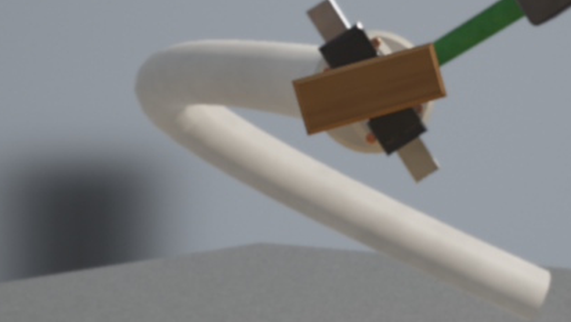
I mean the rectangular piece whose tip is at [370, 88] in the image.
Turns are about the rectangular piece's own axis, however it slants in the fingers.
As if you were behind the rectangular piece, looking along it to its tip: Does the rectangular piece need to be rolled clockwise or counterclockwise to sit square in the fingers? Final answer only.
clockwise
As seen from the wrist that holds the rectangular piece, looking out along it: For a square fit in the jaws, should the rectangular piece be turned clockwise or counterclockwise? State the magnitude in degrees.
clockwise, 17°
